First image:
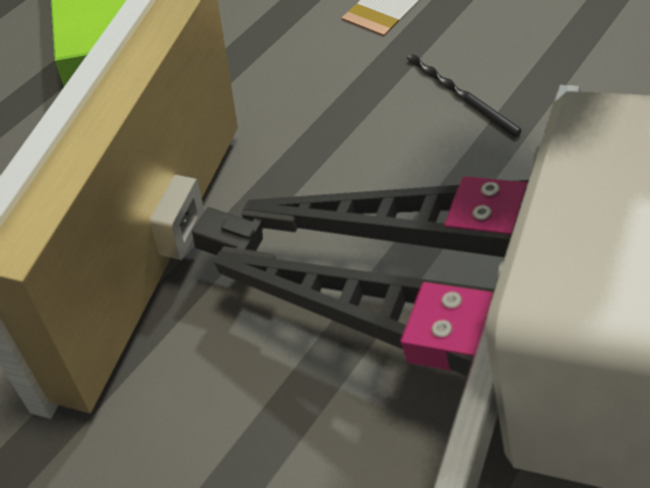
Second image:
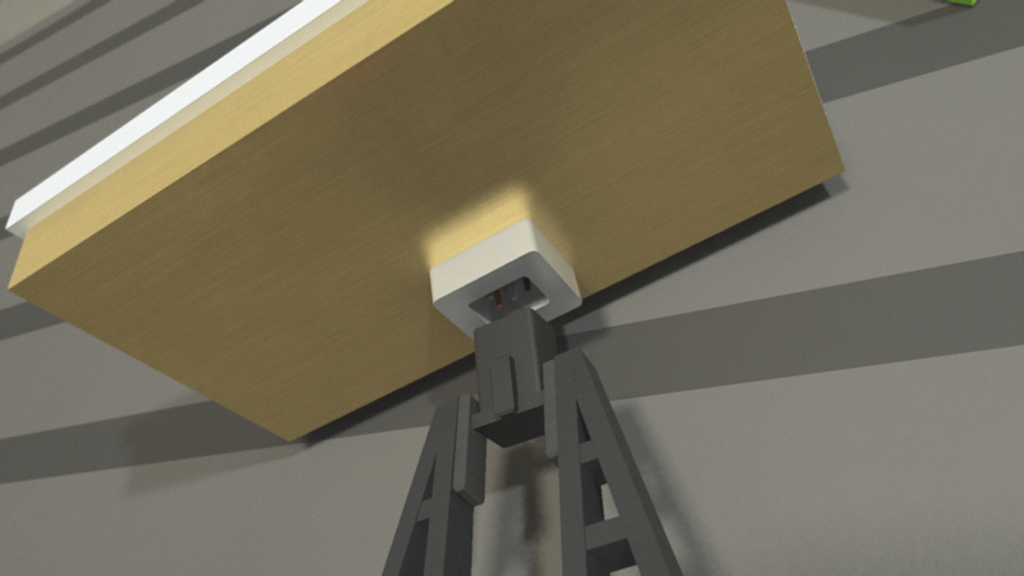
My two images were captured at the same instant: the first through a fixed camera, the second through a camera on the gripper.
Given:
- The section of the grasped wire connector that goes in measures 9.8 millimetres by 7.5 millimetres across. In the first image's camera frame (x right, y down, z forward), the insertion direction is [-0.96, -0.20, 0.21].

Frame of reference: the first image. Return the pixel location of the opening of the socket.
(189, 219)
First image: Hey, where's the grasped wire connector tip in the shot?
(201, 227)
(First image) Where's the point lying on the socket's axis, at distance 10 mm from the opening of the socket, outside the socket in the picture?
(223, 227)
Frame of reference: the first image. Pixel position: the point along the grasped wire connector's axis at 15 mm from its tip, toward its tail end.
(251, 244)
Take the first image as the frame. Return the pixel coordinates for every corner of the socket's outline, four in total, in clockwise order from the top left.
(193, 196), (198, 215), (184, 242), (179, 224)
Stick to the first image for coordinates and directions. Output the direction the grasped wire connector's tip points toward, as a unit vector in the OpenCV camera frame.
[-0.92, -0.31, 0.23]
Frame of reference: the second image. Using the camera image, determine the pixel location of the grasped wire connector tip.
(513, 328)
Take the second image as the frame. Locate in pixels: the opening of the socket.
(509, 303)
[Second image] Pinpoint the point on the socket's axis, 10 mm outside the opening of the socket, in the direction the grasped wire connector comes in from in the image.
(519, 358)
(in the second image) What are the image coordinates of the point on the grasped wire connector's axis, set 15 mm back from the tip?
(524, 423)
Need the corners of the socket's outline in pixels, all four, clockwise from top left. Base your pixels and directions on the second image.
(466, 304), (525, 274), (551, 301), (493, 330)
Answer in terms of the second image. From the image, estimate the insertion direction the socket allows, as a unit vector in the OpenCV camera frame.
[-0.15, -0.75, 0.65]
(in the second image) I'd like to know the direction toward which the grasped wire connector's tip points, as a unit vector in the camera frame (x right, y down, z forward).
[-0.09, -0.81, 0.58]
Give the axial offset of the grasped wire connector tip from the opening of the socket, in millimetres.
3.6 mm
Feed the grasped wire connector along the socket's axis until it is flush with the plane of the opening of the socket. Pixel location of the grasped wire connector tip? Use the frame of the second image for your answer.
(510, 309)
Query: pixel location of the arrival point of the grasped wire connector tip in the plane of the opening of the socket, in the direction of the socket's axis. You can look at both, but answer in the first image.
(188, 224)
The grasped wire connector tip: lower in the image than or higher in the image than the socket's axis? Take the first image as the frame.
Lower
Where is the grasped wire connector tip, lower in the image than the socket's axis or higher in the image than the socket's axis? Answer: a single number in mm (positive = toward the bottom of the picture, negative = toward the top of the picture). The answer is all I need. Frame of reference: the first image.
+1.3
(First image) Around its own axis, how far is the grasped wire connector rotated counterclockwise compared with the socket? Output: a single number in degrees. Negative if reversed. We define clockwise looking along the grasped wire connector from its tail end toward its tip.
+0.4
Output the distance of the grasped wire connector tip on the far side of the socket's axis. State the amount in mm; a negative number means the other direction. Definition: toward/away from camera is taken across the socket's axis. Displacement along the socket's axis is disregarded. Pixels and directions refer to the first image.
+0.7
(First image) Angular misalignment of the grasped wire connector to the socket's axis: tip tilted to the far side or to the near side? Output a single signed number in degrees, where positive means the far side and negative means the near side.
+1.2
